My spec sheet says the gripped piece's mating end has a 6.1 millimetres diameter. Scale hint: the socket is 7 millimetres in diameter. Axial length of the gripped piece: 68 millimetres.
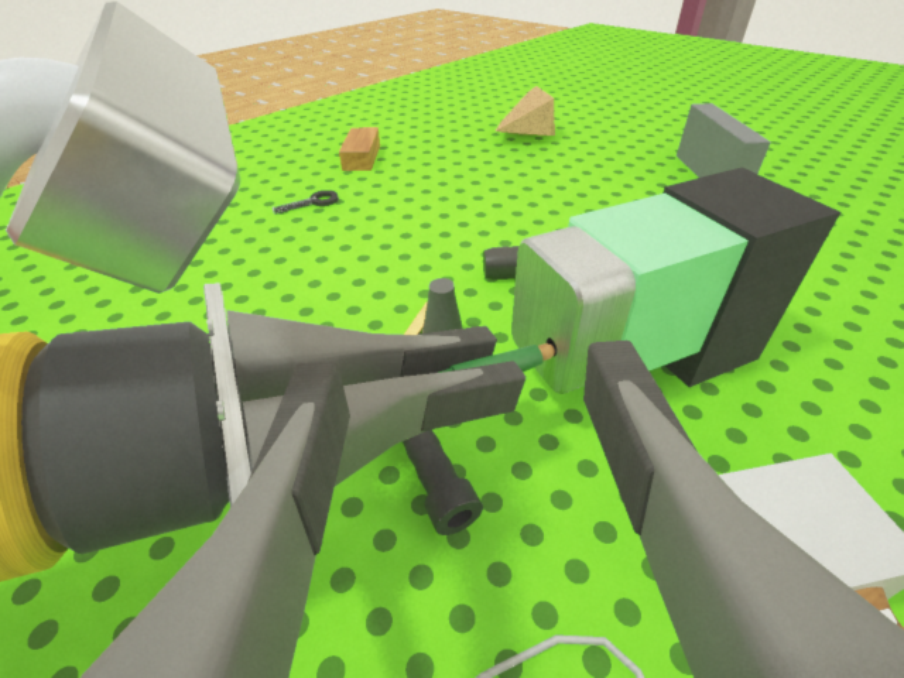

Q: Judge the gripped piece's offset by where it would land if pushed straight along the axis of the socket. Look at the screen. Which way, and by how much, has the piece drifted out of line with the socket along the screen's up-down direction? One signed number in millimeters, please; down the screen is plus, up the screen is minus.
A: +1.0 mm
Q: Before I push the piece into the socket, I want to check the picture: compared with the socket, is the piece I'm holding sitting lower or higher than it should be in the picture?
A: lower
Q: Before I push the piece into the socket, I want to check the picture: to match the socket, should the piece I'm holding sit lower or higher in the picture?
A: higher
